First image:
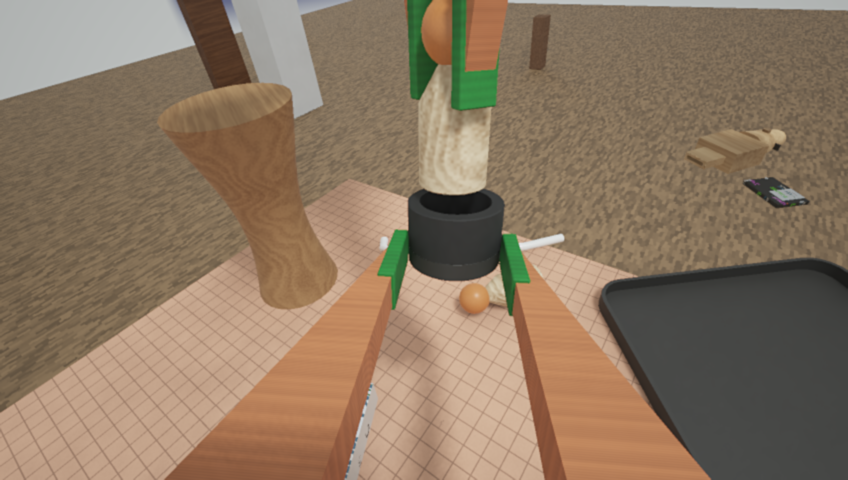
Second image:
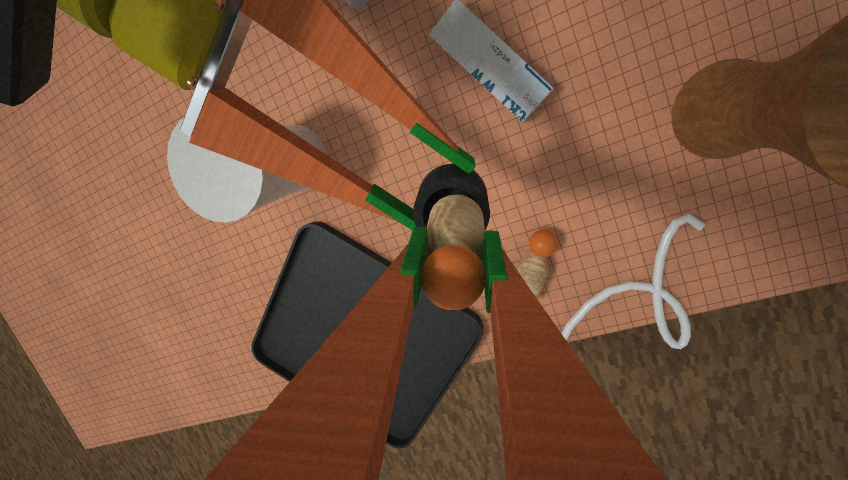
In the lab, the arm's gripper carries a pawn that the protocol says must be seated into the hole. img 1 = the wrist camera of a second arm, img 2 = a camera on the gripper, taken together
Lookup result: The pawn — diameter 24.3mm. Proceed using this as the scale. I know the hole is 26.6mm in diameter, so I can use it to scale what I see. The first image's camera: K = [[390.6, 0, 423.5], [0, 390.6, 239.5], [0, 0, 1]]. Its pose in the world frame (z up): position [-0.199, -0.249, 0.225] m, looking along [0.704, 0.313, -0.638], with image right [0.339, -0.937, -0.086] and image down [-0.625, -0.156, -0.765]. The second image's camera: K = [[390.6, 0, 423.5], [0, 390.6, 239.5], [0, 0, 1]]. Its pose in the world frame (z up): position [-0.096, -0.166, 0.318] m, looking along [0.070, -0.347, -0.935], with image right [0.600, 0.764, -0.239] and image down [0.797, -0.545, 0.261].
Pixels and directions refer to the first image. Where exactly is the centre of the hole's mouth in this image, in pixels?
(455, 200)
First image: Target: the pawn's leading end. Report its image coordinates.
(452, 183)
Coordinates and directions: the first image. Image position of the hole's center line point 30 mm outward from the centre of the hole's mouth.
(458, 115)
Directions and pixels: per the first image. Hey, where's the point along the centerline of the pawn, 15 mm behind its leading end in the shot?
(453, 142)
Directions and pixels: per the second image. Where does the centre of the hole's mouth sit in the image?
(451, 215)
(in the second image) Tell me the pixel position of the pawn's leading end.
(456, 219)
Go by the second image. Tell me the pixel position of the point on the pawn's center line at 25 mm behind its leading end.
(454, 244)
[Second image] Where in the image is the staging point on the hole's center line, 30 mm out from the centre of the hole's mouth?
(448, 244)
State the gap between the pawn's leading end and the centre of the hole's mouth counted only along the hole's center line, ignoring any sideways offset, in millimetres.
5.7
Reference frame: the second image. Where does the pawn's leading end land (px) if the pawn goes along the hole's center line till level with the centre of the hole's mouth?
(456, 215)
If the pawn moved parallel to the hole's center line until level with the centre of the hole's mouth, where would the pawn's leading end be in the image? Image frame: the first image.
(451, 198)
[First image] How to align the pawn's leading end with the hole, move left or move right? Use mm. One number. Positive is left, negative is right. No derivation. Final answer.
-1.4
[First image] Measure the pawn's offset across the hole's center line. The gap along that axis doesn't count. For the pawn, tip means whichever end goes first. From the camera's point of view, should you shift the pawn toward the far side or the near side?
The near side
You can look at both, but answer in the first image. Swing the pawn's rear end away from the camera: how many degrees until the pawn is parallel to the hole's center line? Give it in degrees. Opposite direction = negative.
0
